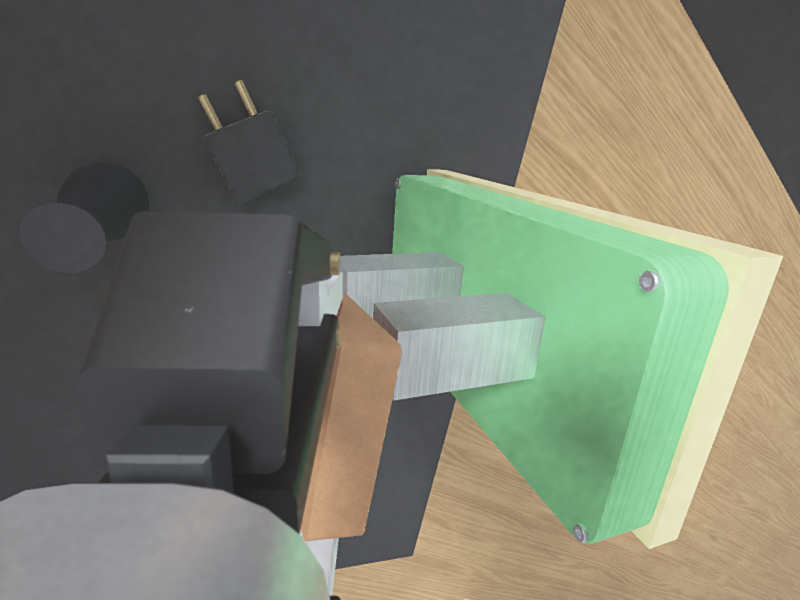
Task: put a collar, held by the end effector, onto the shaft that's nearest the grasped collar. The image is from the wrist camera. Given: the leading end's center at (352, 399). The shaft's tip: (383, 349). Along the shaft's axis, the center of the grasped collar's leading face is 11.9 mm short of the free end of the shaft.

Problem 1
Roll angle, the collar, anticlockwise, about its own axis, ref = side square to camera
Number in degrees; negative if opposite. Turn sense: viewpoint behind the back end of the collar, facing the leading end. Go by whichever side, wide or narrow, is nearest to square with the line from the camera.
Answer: -26

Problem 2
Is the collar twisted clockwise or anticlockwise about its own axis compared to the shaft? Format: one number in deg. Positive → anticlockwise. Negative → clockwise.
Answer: +6

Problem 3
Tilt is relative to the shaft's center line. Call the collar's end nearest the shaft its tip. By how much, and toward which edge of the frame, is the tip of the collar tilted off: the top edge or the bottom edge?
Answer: 9° toward the bottom edge

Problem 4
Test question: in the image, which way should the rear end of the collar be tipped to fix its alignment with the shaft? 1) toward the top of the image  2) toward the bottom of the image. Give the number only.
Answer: 2

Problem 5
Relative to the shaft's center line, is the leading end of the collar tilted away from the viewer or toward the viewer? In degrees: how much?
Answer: 5 degrees away

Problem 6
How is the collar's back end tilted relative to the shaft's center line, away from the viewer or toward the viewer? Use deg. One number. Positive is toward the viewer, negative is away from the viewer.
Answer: +5

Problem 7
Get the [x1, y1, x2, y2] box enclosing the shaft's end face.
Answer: [370, 302, 398, 400]

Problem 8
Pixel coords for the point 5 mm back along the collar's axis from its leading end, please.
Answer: (337, 398)

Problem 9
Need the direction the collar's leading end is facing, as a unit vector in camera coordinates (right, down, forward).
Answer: [0.91, 0.10, 0.41]

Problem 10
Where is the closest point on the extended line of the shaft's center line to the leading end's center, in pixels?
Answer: (348, 353)

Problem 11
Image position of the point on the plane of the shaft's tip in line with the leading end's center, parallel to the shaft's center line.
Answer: (388, 393)

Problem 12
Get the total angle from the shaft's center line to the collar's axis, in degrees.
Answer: 10
